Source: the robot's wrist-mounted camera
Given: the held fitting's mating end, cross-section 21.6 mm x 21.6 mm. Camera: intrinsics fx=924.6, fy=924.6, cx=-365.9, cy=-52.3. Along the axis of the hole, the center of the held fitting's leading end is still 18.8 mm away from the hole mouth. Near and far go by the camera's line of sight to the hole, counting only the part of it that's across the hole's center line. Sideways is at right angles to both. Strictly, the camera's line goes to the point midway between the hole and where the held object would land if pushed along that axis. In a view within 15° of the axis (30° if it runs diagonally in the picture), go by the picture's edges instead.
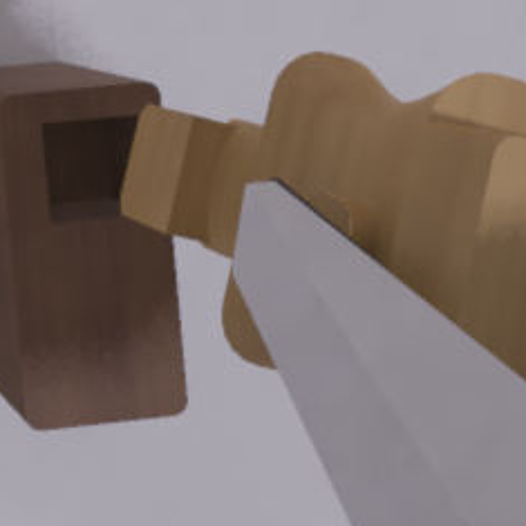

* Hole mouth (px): (95, 169)
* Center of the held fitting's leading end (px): (168, 165)
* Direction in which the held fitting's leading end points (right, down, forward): [-0.12, 0.00, 0.99]
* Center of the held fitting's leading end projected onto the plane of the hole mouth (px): (115, 146)
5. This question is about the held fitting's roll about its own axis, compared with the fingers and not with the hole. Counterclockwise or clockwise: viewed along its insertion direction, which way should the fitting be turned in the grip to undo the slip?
It should be turned counterclockwise in the grip.
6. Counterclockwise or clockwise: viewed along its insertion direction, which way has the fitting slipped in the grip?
It has slipped clockwise in the grip.
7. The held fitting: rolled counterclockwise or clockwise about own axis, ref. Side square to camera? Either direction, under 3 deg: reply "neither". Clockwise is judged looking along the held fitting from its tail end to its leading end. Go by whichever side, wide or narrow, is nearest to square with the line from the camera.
Counterclockwise
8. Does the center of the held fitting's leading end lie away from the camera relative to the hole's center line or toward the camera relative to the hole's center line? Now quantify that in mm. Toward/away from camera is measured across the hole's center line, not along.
Away, 2.3 mm
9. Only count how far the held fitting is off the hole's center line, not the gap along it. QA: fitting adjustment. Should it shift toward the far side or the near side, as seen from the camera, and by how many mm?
Near side, 2.3 mm
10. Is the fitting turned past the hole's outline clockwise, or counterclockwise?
clockwise
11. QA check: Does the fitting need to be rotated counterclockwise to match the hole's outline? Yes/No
Yes
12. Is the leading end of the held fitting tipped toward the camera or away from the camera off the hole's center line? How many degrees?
Toward, 4 deg
